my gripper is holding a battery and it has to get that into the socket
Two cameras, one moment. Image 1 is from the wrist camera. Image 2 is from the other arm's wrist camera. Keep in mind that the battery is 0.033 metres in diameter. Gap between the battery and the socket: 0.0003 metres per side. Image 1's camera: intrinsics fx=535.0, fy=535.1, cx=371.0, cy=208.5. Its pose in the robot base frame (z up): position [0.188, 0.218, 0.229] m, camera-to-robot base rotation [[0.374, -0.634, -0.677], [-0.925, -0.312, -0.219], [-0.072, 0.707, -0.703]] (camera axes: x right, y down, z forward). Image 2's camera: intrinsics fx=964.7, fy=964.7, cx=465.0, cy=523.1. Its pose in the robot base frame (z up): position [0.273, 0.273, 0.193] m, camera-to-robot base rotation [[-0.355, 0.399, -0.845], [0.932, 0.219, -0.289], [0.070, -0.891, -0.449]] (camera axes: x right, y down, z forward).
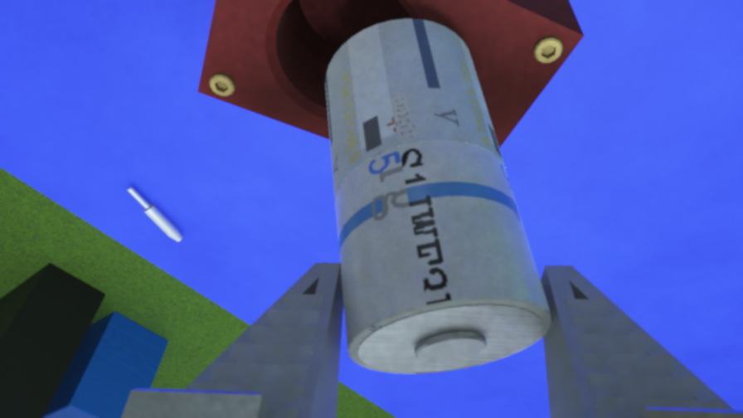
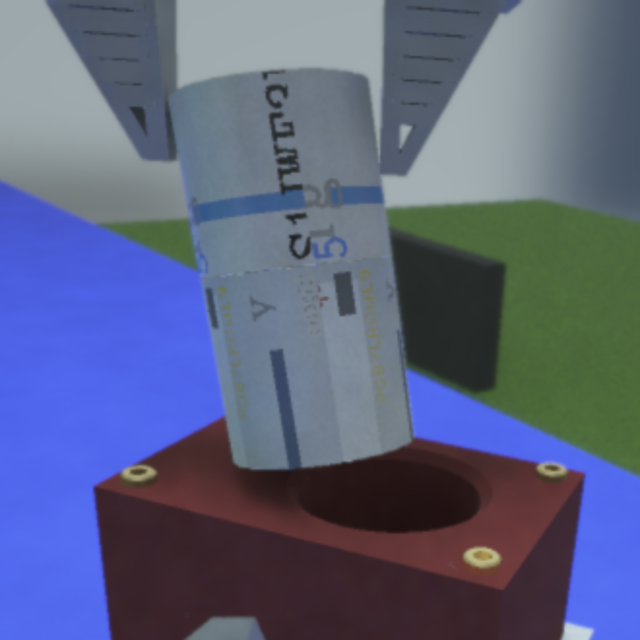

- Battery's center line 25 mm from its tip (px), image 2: (303, 309)
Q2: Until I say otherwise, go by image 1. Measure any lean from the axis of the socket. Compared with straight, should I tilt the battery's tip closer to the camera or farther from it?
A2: Farther from the camera.
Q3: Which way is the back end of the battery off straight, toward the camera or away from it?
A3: Away from the camera, by 10°.
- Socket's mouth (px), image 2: (390, 485)
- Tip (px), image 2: (325, 449)
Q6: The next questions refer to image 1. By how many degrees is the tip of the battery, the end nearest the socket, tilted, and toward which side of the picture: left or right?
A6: 11° to the left
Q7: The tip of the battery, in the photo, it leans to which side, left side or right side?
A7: left
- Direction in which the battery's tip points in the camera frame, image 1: [-0.11, -0.83, 0.55]
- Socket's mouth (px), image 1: (346, 56)
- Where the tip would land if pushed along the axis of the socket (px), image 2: (325, 477)
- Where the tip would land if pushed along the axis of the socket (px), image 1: (399, 67)
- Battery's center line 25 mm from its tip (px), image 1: (415, 167)
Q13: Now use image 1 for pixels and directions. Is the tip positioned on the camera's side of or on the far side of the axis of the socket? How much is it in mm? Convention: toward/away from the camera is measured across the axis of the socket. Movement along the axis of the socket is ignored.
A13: Far side, 0.8 mm
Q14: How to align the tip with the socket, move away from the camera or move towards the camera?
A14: Towards
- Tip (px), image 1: (398, 80)
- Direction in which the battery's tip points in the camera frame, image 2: [0.11, 0.96, 0.27]
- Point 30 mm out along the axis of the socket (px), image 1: (330, 136)
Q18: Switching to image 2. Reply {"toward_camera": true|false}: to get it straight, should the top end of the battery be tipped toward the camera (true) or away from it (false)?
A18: {"toward_camera": true}
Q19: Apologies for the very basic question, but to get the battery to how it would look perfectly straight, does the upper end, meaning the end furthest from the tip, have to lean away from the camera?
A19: No
